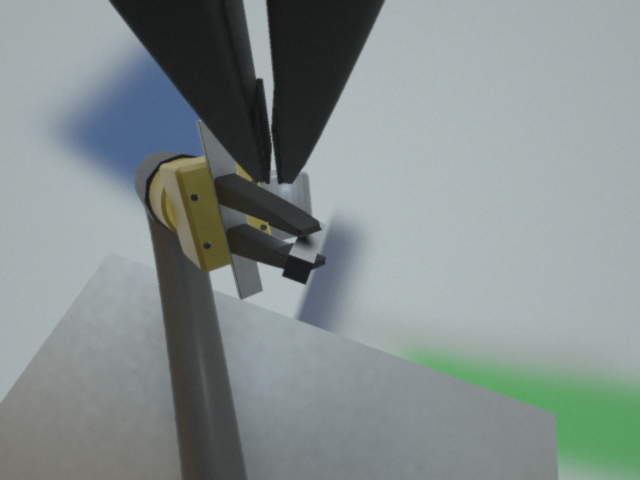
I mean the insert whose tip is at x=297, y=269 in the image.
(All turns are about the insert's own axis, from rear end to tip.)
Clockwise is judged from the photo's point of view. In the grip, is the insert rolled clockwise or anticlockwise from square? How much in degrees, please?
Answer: Clockwise, 27°
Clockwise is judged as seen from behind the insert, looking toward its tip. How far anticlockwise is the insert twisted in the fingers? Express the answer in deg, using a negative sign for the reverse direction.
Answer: 27
